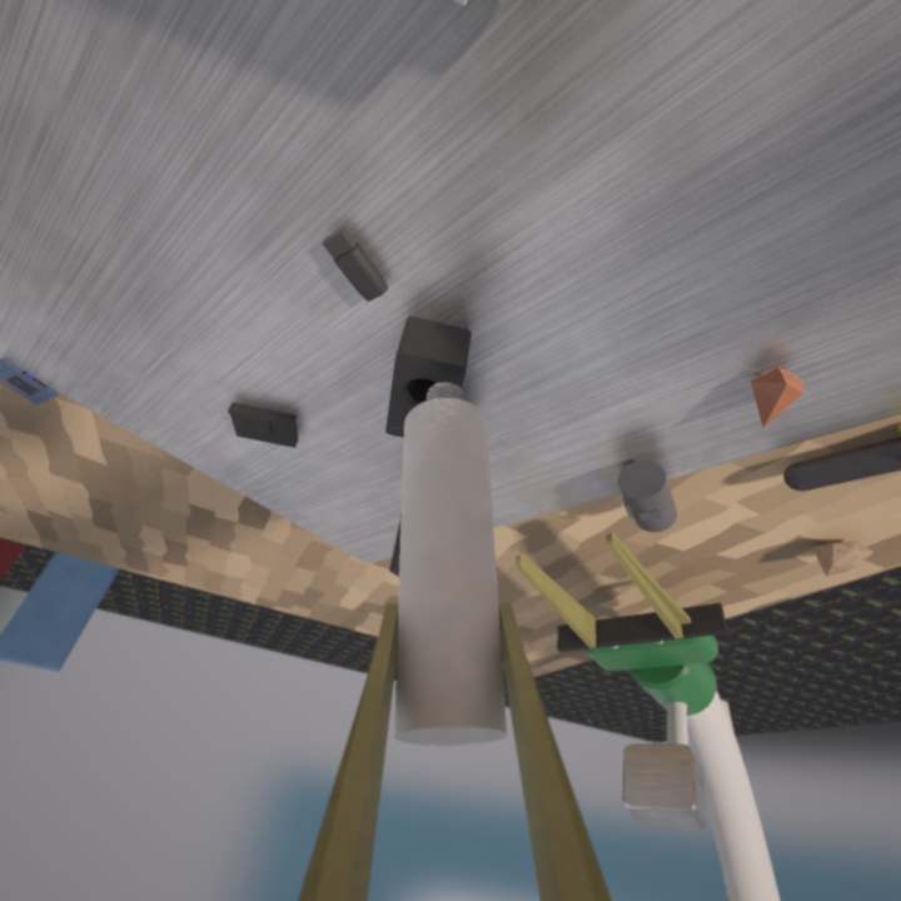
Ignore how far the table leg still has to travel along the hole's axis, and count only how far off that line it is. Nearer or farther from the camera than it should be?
nearer
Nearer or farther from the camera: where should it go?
farther
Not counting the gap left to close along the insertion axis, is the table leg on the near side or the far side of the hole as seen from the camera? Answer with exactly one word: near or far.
near
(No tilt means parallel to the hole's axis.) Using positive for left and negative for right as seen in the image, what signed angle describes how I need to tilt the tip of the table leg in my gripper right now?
-8°
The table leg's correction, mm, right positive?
-9.1 mm
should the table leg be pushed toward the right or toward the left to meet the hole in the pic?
toward the left
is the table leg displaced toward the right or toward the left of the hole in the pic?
toward the right
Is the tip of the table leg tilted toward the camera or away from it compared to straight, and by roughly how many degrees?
Away from the camera, 2°
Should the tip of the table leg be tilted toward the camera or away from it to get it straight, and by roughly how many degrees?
Toward the camera, 2°
